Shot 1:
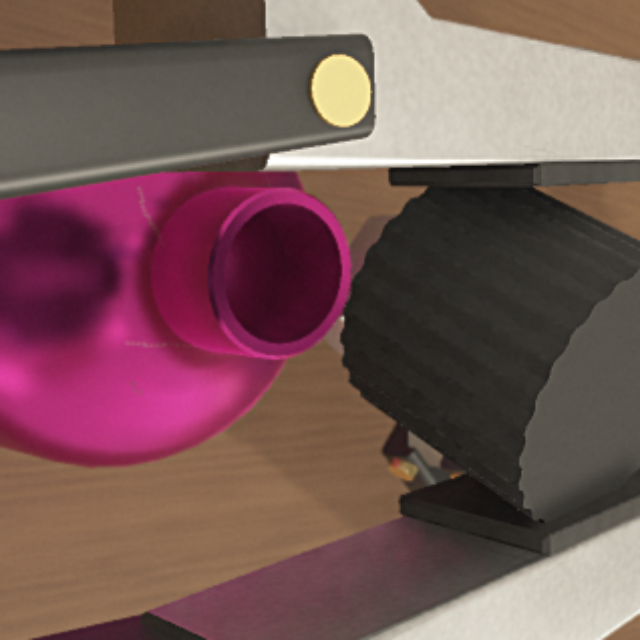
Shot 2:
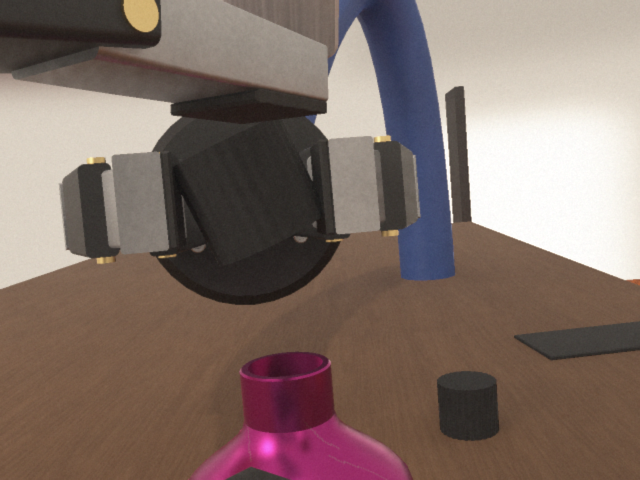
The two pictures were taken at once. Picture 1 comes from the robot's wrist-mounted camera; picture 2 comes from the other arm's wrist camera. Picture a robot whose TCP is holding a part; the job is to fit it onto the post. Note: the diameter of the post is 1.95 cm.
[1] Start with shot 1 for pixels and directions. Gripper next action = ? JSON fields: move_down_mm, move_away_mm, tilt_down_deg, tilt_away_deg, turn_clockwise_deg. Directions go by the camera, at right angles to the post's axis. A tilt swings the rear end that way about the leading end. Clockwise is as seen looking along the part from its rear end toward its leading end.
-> {"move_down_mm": -0.5, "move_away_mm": 2.0, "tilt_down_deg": -21, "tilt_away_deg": -5, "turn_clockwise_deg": 0}
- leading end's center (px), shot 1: (446, 289)
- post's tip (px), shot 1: (286, 273)
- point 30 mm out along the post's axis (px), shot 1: (480, 287)
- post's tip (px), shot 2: (285, 364)
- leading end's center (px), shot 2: (272, 236)
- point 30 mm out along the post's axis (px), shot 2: (272, 225)
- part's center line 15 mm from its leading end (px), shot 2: (240, 173)
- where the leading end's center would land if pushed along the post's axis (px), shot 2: (283, 361)
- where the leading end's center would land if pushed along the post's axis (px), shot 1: (270, 276)
